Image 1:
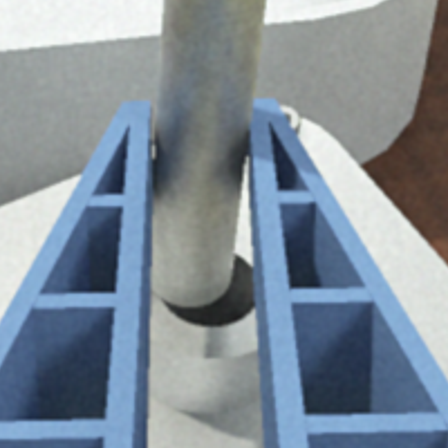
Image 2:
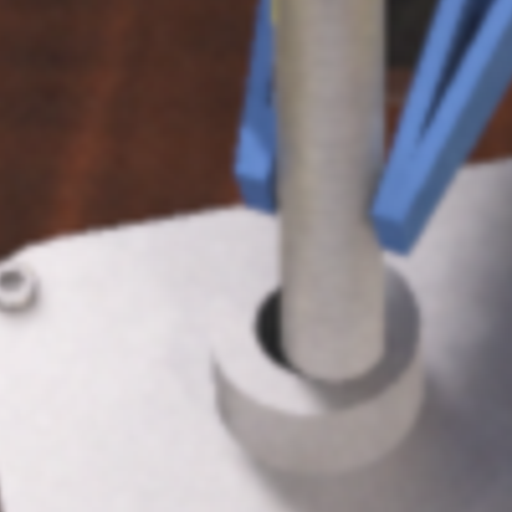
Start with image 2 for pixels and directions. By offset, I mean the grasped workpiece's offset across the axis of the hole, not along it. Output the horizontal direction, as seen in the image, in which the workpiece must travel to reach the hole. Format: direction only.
left

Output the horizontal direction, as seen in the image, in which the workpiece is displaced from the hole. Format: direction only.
right

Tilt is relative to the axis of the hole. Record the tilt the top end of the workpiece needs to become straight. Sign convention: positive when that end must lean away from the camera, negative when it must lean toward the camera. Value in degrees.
-5°

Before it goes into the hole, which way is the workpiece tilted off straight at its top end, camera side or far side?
Far side

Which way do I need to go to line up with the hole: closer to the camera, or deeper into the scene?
Deeper into the scene.
